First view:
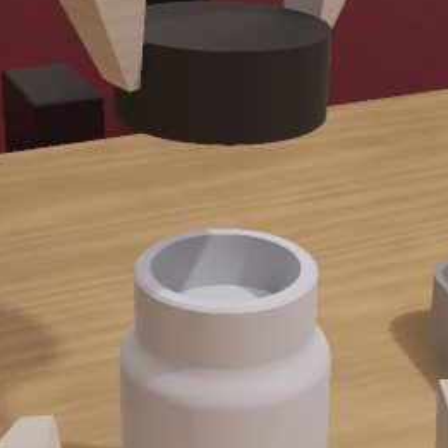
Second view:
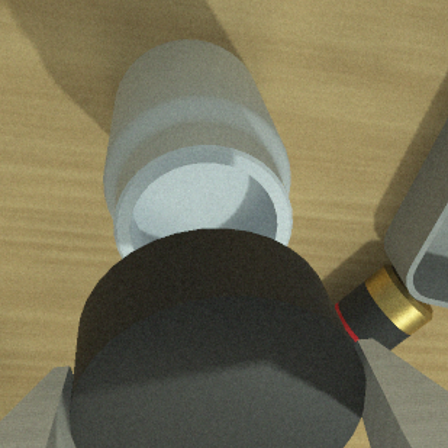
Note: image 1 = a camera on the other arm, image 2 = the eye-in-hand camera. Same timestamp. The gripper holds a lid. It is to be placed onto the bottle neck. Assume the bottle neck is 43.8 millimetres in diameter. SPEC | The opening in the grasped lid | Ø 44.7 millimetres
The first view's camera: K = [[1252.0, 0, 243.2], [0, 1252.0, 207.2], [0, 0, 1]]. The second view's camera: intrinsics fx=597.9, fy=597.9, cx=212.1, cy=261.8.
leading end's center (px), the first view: (219, 111)
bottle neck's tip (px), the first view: (225, 265)
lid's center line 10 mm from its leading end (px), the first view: (220, 68)
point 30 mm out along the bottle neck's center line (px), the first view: (226, 147)
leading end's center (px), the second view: (207, 338)
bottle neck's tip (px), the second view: (204, 230)
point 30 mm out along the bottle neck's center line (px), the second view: (214, 307)
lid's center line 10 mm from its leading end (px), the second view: (214, 375)
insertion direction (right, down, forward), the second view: [-0.08, -0.56, 0.83]
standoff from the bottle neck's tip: 39.1 mm
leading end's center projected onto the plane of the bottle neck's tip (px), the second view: (195, 231)
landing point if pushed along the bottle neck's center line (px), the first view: (218, 268)
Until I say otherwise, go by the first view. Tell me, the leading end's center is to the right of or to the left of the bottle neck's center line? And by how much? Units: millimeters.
1.8 mm left
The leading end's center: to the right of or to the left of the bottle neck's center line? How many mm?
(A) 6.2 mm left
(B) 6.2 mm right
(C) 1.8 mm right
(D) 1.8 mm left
D
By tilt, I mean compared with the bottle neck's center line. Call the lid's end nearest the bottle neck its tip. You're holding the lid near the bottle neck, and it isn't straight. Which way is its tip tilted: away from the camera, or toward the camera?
toward
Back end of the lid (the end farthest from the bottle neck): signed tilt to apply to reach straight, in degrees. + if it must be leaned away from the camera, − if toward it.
-3°
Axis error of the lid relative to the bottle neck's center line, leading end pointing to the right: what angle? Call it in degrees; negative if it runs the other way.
-1
